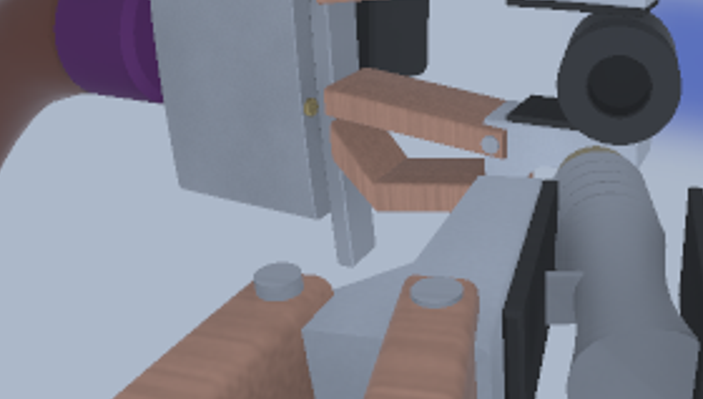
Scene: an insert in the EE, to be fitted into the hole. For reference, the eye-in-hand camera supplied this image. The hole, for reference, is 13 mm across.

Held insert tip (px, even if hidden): (593, 180)
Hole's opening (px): (618, 87)
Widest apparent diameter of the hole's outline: 62 px
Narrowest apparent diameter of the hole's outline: 59 px
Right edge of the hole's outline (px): (649, 90)
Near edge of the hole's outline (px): (622, 57)
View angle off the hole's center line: 17°
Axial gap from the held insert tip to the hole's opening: 42.4 mm
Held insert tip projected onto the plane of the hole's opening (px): (605, 95)
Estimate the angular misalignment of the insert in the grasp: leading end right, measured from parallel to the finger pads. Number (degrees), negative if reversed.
-9
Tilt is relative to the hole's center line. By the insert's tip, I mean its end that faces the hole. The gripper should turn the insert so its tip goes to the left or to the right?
So the tip goes to the right.
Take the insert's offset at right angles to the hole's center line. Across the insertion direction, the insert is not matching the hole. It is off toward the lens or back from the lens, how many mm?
Back from the lens, 2.2 mm.
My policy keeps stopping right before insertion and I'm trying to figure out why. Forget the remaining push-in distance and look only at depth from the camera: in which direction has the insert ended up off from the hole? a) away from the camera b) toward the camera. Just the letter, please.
a
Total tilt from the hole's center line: 9°
